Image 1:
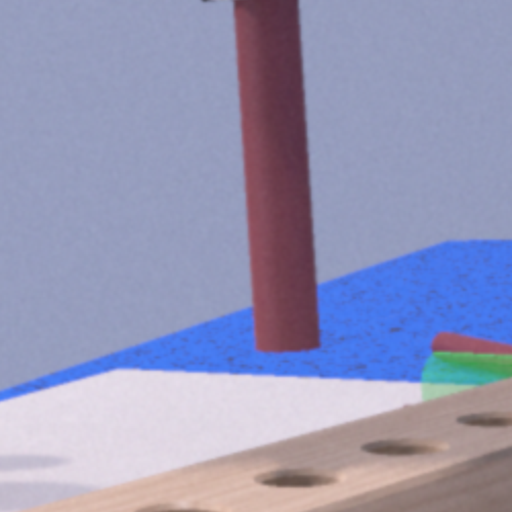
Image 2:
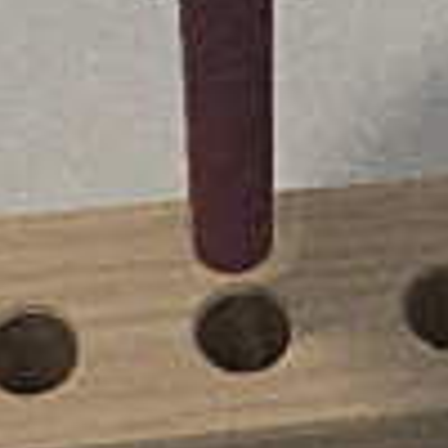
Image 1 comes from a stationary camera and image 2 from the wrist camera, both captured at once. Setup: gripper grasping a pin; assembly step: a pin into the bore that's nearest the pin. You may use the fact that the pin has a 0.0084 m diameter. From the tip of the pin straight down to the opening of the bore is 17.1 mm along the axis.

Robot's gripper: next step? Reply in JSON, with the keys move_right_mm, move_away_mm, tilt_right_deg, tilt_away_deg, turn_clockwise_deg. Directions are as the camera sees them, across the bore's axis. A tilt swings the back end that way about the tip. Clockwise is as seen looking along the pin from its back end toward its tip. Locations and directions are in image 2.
{"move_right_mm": 1.0, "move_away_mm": 0.3, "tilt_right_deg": 0, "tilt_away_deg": 0, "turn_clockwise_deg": 0}
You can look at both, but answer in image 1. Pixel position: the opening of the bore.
(300, 477)
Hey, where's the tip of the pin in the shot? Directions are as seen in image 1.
(288, 348)
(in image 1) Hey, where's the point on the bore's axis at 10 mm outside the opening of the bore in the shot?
(295, 401)
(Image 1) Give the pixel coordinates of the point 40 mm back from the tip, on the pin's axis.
(268, 39)
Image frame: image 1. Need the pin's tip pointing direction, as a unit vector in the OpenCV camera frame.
[0.07, 1.00, 0.02]
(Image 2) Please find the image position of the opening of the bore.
(244, 329)
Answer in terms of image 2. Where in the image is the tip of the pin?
(232, 240)
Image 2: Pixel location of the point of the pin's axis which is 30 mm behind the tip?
(227, 46)
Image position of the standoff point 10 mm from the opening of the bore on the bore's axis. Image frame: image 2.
(242, 277)
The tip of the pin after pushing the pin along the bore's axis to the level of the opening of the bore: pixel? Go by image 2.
(235, 331)
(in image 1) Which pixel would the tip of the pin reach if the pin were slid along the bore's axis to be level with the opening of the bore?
(296, 479)
